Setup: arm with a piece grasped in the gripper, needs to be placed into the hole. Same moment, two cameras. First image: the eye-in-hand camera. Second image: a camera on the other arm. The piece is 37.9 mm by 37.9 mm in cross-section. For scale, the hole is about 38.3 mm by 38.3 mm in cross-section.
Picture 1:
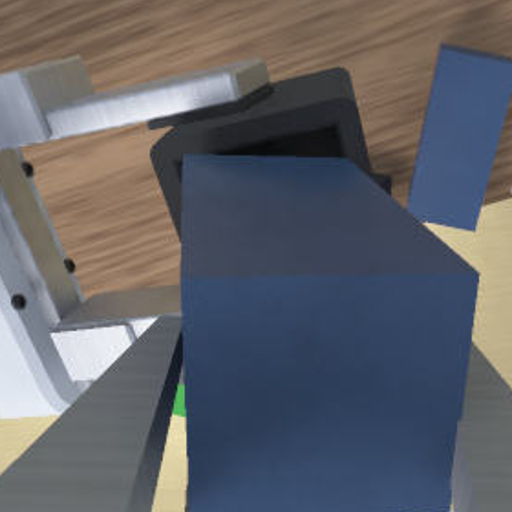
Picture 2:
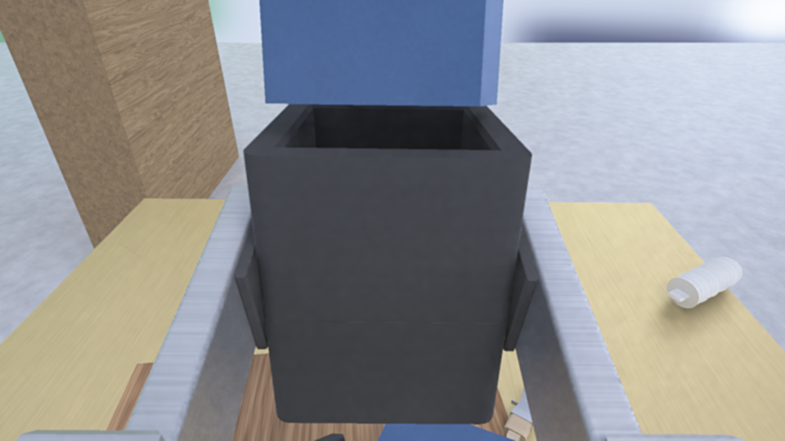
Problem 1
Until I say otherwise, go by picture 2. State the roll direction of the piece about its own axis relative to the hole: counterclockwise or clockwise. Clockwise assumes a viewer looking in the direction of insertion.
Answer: clockwise

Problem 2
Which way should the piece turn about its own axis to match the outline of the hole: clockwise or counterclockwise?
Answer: counterclockwise
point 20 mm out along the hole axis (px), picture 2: [389, 21]
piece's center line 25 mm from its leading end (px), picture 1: [278, 267]
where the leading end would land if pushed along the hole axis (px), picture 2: [396, 126]
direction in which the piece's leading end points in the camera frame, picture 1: [-0.23, -0.37, 0.90]
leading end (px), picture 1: [266, 235]
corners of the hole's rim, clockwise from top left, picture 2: [313, 103], [464, 105], [495, 148], [280, 145]

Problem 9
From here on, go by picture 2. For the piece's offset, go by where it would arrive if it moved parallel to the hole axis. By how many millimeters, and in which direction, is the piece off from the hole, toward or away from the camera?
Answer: 3.2 mm toward the camera

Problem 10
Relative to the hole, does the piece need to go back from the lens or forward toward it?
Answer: Back from the lens, 3.2 mm.
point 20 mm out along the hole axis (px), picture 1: [273, 248]

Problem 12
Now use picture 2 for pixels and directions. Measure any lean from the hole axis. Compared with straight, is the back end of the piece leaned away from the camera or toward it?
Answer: Away from the camera

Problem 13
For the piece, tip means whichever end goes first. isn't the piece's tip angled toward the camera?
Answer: yes
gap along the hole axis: 4.5 mm
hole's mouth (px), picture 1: [278, 220]
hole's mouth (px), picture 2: [388, 122]
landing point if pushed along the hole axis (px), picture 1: [267, 229]
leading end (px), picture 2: [396, 104]
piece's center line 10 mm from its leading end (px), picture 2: [396, 52]

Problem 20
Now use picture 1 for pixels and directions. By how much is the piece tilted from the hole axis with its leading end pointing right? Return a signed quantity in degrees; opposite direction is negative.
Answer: -9

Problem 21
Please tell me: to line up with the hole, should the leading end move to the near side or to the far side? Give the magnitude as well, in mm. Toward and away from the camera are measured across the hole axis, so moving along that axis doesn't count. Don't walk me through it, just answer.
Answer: 2.9 mm to the near side

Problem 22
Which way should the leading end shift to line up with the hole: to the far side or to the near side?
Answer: near side
